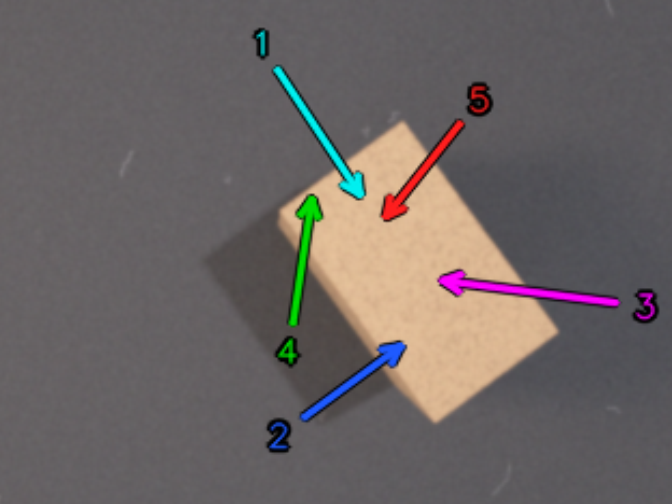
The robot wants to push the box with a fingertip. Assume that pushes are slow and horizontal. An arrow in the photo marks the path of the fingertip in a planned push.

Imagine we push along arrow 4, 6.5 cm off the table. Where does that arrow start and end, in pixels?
From (293, 323) to (311, 199)

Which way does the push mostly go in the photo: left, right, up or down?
up

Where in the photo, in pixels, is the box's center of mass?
(398, 271)

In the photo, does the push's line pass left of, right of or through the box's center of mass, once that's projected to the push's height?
Left of it

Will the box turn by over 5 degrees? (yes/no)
yes
